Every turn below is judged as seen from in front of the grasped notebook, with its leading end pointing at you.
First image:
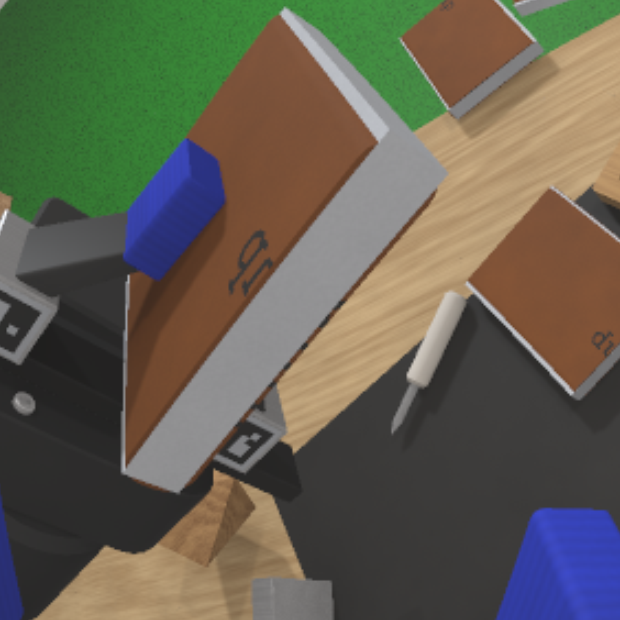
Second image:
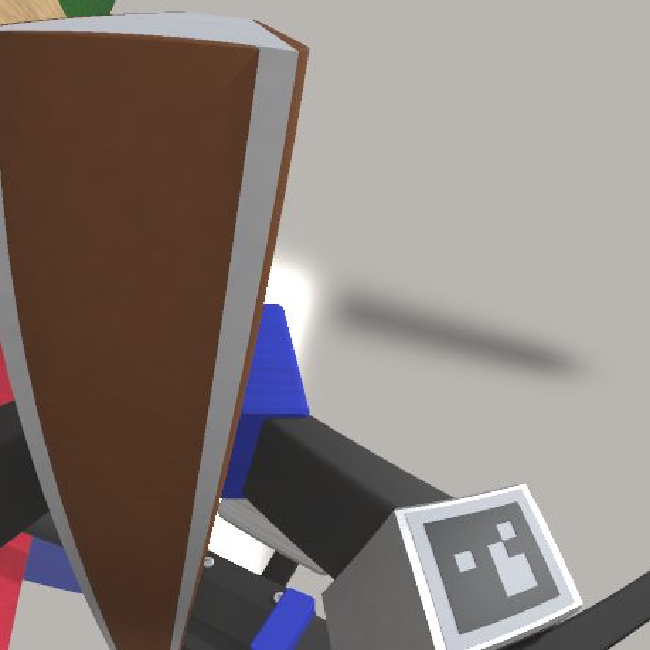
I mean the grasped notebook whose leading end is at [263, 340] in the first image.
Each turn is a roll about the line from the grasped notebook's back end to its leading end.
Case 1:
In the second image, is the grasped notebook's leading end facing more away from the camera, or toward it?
away

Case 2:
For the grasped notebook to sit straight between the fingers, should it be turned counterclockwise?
no

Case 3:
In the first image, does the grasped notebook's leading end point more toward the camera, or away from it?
toward
